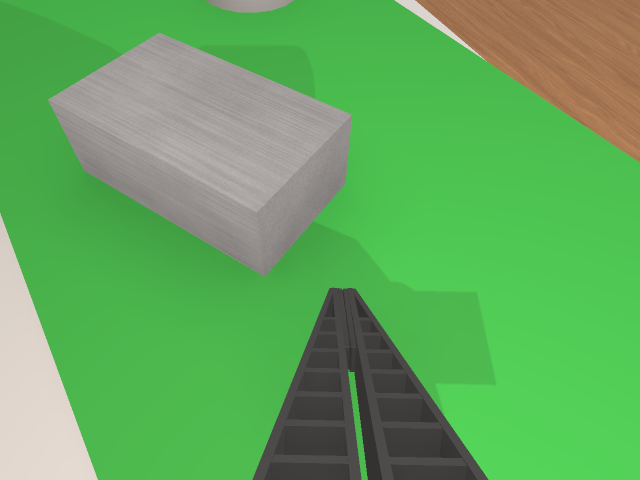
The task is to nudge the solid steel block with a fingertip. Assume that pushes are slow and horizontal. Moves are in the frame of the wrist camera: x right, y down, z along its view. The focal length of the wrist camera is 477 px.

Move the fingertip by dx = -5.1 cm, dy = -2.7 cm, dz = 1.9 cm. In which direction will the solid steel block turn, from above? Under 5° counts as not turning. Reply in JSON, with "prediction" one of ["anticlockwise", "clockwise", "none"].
{"prediction": "clockwise"}

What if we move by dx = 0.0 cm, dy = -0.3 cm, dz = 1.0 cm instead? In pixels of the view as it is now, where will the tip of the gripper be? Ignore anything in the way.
(340, 287)
